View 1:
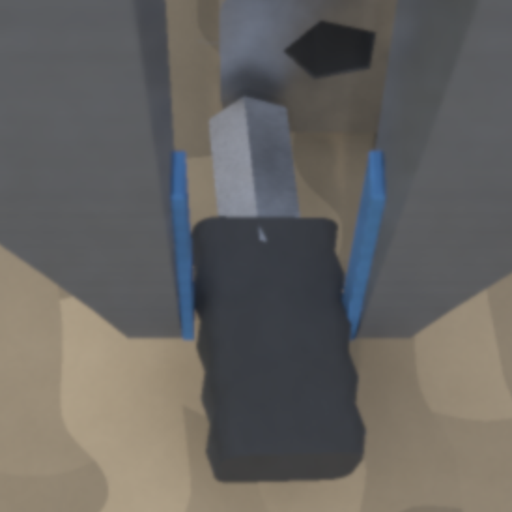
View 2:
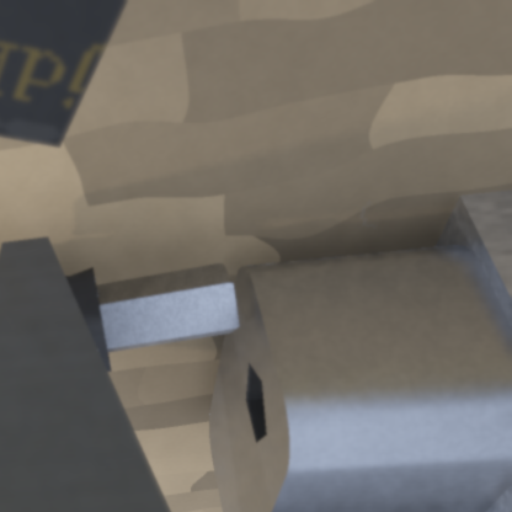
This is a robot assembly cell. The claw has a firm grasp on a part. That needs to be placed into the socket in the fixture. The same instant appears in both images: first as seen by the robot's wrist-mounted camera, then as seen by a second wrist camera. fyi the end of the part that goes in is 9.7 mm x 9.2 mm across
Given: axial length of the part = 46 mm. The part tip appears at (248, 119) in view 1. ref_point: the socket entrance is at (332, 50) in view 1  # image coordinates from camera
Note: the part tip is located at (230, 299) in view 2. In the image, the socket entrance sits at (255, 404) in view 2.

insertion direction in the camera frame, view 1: [0.00, -0.95, 0.31]
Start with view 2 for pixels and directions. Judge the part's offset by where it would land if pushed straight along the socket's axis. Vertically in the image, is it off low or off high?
High
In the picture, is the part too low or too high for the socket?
It's too high in the picture.
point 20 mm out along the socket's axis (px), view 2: (103, 415)
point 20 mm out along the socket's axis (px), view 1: (337, 203)
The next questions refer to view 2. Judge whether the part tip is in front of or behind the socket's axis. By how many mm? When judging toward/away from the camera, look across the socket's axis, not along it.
2.5 mm in front
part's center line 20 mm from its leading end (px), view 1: (265, 262)
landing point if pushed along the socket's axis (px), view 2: (248, 297)
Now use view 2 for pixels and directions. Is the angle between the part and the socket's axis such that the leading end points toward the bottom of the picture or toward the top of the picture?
up
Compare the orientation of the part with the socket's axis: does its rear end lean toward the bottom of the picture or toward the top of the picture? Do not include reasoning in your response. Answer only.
down
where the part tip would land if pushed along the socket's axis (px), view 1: (248, 103)
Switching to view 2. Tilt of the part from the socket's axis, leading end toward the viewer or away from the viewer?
toward
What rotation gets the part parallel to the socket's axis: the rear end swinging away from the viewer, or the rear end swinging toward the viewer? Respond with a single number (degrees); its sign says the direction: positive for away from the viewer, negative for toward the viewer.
-4
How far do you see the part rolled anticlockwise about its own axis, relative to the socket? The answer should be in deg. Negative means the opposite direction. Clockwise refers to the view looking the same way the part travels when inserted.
-10
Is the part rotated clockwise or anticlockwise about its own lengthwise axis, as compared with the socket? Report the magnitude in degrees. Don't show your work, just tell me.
10 degrees clockwise
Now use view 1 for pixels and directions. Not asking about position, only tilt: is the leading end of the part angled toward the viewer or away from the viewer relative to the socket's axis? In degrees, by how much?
1 degree away
